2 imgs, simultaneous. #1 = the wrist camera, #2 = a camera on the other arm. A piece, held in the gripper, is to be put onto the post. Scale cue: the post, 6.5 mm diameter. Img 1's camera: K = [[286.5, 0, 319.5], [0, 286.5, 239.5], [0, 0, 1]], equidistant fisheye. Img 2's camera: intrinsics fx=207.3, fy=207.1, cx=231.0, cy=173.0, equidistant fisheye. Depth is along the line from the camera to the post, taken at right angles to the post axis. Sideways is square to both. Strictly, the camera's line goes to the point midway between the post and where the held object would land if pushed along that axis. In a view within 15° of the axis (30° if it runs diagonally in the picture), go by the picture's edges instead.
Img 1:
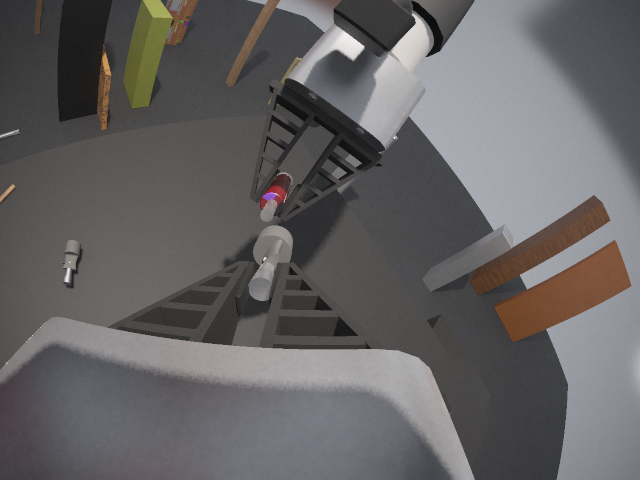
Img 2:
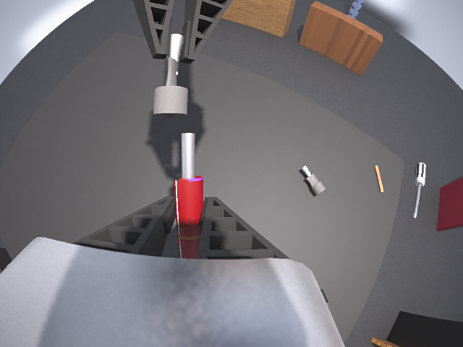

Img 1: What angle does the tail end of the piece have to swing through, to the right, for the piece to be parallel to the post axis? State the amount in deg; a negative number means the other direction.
0
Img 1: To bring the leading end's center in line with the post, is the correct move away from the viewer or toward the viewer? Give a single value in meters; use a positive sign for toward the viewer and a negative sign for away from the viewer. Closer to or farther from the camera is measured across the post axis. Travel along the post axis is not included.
0.008
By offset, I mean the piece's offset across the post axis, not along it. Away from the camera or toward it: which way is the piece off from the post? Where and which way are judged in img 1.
away
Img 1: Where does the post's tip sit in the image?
(266, 215)
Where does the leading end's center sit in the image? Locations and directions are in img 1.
(275, 241)
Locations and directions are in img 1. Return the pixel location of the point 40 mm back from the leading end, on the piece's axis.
(262, 283)
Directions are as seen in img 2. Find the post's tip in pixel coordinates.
(188, 133)
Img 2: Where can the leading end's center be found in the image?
(170, 115)
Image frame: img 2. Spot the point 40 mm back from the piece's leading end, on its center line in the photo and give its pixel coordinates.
(175, 44)
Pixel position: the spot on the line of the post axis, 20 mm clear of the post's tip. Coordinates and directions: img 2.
(189, 92)
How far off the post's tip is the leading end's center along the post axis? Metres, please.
0.010 m
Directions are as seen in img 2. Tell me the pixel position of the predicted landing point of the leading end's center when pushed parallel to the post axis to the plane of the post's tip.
(169, 134)
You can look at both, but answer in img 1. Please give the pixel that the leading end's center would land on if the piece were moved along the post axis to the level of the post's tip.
(277, 234)
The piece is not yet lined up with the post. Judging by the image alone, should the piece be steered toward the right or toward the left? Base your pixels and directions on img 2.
Toward the right
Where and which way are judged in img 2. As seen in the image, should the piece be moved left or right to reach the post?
Right
